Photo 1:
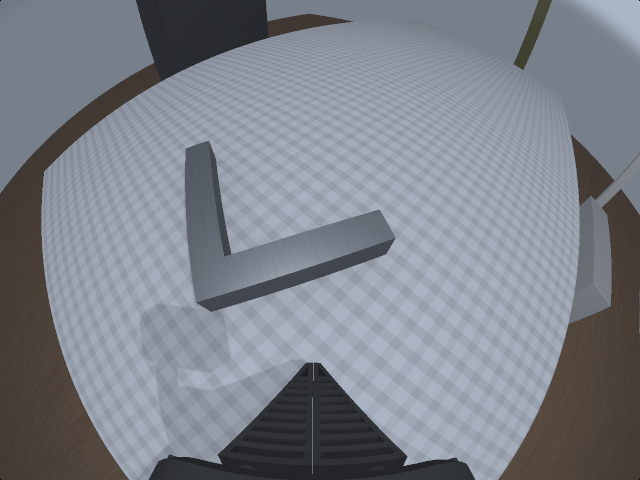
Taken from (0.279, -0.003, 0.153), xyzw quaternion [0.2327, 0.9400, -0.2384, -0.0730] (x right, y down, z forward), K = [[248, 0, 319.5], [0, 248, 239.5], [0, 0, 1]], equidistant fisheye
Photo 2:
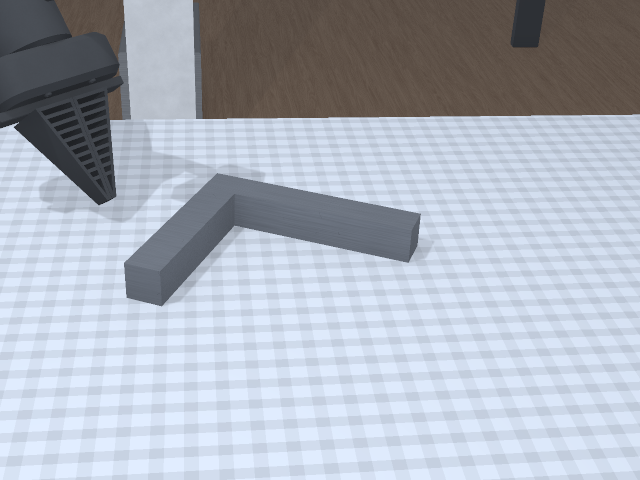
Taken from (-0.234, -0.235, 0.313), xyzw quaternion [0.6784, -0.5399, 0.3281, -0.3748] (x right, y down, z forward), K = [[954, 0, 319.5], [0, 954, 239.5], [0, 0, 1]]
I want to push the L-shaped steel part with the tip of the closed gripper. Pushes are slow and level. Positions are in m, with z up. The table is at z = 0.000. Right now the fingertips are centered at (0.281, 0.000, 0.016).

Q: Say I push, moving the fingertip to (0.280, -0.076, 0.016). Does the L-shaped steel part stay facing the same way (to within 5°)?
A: Yes

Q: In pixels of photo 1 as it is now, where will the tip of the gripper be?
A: (257, 257)

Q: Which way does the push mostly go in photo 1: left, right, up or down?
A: up

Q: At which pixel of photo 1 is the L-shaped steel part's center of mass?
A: (244, 228)

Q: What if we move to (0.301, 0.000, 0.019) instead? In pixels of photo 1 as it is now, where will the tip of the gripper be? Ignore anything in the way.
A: (278, 388)
